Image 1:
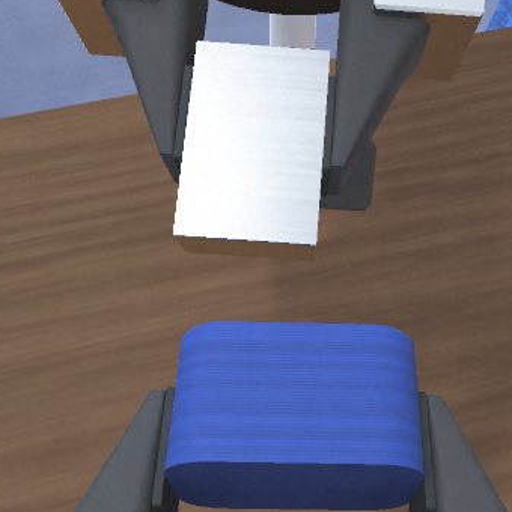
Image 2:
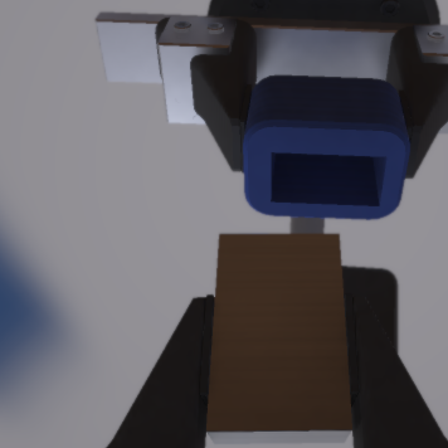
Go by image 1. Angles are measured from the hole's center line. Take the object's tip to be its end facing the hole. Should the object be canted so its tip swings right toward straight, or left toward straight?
Right
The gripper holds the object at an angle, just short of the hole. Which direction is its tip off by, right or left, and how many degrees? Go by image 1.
Left, 2 degrees
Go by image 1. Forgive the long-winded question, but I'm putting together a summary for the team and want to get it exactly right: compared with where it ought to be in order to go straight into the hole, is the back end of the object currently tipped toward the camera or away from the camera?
Toward
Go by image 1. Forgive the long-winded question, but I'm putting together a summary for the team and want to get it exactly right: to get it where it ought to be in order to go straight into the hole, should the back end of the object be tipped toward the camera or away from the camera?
Away
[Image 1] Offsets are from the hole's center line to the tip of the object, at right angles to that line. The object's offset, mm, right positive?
-8.9 mm
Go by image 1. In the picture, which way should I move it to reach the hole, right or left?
right
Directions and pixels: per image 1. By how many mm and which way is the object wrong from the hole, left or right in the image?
8.9 mm left
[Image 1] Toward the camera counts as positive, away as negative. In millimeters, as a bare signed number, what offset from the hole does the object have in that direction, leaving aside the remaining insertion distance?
3.3
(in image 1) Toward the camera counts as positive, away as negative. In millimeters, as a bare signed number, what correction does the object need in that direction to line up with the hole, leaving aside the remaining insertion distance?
-3.3
